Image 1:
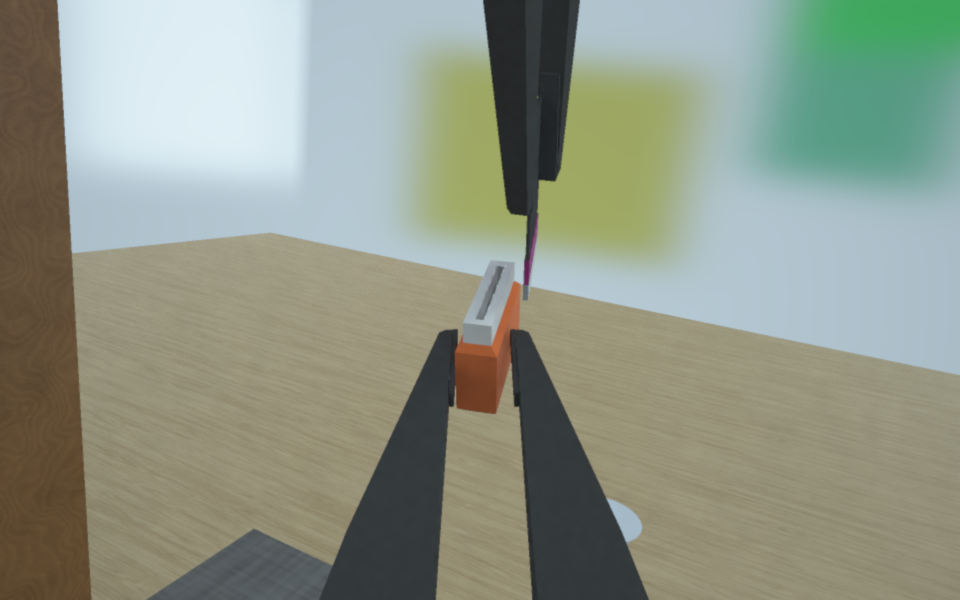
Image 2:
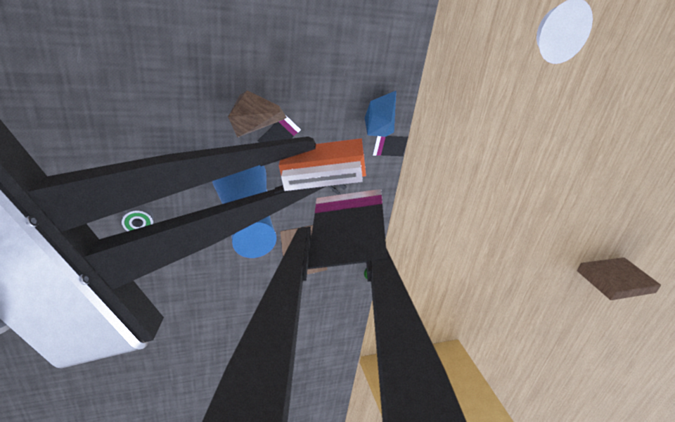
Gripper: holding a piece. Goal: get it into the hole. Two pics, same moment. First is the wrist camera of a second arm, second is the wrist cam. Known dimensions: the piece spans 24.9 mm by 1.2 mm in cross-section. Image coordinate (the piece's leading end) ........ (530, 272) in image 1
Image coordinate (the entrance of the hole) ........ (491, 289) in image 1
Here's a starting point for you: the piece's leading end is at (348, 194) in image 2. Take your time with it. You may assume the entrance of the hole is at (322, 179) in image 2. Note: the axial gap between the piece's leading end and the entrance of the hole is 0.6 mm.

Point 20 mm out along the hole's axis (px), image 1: (491, 208)
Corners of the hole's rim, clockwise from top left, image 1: (497, 264), (504, 265), (483, 319), (475, 318)
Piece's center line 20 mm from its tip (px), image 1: (533, 194)
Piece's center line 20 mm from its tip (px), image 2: (347, 225)
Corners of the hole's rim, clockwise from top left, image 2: (288, 181), (355, 173), (356, 177), (289, 185)
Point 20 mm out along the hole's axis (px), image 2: (320, 208)
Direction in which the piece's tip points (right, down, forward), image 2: [0.03, -0.55, 0.83]
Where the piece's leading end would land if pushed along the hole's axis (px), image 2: (348, 194)
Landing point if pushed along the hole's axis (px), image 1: (530, 274)

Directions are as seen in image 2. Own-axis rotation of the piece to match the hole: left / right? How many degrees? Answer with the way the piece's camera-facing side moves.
Right, 3°

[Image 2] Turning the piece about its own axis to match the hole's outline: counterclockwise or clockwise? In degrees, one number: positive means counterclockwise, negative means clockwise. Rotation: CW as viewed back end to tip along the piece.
-3

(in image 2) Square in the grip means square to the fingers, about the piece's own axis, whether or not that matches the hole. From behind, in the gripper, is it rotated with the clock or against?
against

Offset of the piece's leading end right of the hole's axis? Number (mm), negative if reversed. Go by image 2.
10.2

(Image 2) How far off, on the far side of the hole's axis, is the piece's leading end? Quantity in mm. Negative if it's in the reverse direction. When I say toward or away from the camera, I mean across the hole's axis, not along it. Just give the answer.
6.3

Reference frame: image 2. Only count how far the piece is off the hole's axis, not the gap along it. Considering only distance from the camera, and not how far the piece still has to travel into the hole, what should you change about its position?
Move it closer to the camera

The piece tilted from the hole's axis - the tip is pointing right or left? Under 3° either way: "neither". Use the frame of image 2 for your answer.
neither
